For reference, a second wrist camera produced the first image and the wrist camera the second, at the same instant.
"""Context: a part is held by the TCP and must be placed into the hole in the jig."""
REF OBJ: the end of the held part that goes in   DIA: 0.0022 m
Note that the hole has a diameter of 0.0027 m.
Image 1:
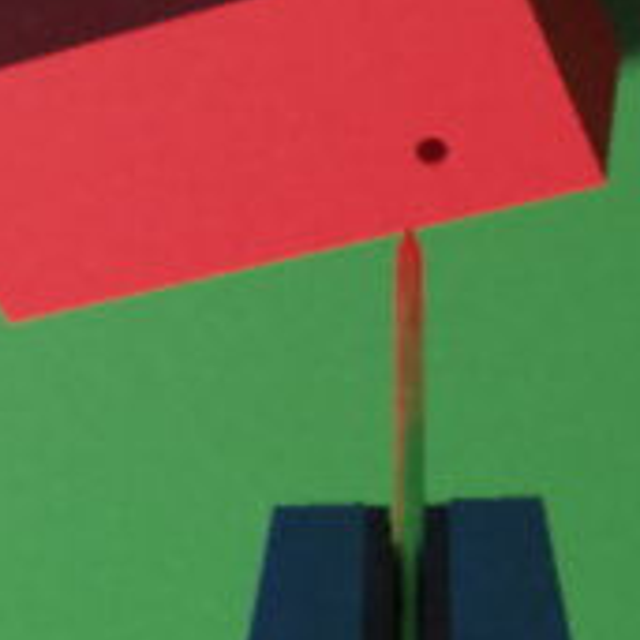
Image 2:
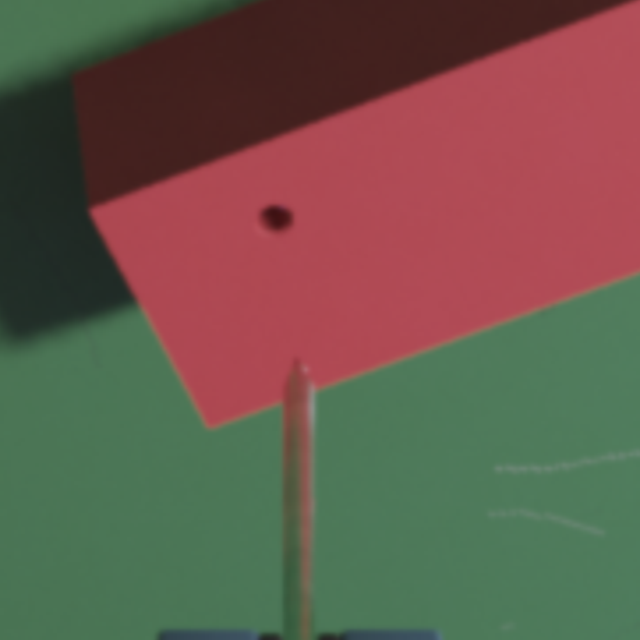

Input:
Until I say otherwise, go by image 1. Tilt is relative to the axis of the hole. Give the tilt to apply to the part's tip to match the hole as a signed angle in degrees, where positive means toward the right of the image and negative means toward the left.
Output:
+8°

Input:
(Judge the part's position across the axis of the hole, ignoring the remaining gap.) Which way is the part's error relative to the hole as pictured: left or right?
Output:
Left

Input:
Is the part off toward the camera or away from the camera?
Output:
toward the camera

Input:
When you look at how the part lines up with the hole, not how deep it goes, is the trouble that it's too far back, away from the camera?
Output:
No

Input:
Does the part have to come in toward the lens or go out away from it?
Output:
out
